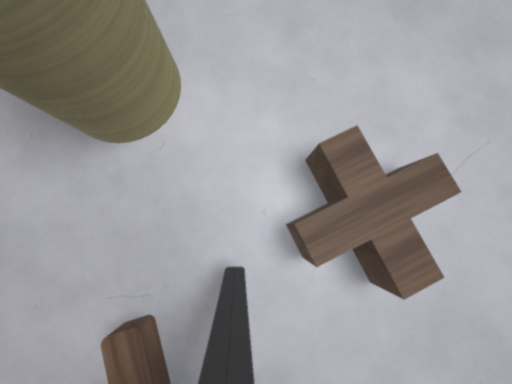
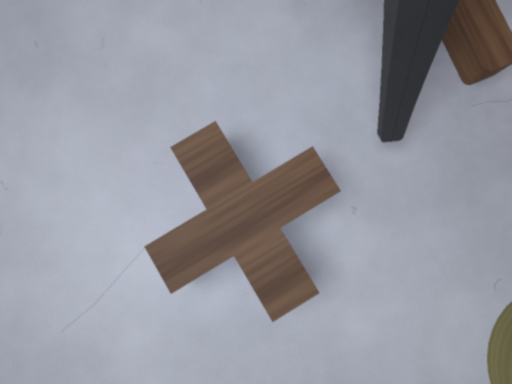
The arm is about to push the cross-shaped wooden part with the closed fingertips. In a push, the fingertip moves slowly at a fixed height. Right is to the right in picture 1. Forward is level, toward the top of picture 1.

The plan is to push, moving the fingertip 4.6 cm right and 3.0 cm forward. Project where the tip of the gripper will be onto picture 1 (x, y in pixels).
[315, 216]

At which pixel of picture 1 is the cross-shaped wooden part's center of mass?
[364, 209]

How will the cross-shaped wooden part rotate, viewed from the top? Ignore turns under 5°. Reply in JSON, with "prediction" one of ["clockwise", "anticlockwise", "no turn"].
{"prediction": "clockwise"}

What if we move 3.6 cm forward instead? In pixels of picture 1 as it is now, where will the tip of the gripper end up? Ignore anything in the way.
[236, 205]

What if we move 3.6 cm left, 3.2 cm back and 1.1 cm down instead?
[173, 323]

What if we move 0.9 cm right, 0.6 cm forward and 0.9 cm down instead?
[252, 256]

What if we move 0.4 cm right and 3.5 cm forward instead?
[242, 207]

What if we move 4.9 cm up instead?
[224, 296]

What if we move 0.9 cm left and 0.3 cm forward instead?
[219, 263]
